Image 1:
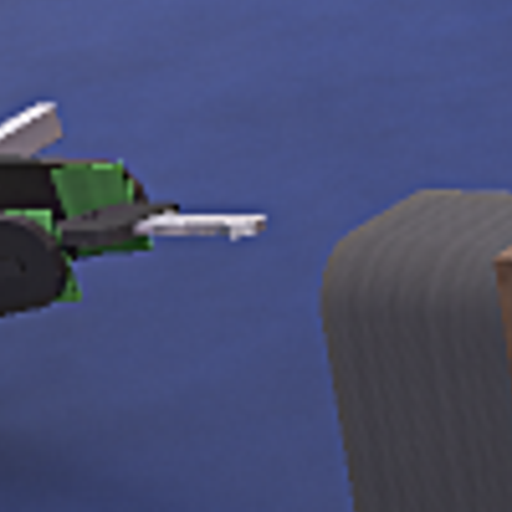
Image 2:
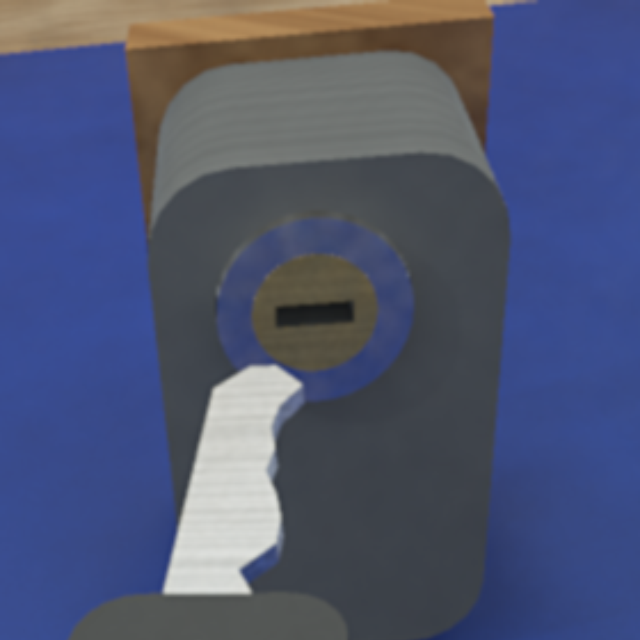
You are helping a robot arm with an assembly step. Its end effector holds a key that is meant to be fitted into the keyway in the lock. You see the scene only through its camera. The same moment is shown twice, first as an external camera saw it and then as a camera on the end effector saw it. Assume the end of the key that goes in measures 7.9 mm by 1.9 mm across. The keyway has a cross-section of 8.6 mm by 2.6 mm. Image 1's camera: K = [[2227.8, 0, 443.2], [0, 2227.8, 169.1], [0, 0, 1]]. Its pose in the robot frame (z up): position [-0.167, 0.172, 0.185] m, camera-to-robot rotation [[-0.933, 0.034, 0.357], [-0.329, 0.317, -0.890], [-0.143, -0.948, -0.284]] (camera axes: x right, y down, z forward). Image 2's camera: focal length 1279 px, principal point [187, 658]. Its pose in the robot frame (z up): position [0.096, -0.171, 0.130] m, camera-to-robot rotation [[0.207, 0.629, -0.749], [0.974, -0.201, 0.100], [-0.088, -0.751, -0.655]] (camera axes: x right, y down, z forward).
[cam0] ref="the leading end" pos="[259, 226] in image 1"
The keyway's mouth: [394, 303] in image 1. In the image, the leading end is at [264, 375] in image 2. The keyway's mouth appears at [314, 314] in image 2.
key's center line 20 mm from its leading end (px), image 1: [181, 225]
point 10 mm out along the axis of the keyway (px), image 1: [343, 299]
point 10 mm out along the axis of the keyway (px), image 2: [320, 357]
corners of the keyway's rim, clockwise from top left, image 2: [275, 306], [354, 300], [354, 322], [276, 328]
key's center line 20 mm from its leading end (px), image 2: [233, 524]
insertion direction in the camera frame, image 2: [0.02, -0.66, 0.75]
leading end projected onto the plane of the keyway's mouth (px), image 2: [256, 236]
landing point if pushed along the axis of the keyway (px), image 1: [405, 236]
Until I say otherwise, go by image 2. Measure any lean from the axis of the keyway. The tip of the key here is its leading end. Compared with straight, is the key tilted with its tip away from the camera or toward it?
It's tilted with its tip toward the camera.
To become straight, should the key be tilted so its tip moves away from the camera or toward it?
It should be tilted so its tip moves away from the camera.
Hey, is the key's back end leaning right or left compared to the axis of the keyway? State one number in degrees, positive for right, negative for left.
-9
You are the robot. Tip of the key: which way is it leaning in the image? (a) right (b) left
a
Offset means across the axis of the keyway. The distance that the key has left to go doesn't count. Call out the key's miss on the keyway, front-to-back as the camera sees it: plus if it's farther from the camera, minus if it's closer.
-9.6 mm
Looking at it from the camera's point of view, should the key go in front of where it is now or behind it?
behind
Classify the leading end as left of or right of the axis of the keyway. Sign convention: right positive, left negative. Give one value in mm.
-5.5
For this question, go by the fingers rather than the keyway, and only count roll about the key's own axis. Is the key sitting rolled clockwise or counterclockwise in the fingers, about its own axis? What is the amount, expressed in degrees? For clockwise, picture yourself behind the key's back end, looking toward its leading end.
10° counterclockwise
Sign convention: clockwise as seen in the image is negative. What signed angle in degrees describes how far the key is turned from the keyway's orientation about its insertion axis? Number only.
4
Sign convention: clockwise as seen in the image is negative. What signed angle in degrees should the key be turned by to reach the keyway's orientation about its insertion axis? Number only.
-4
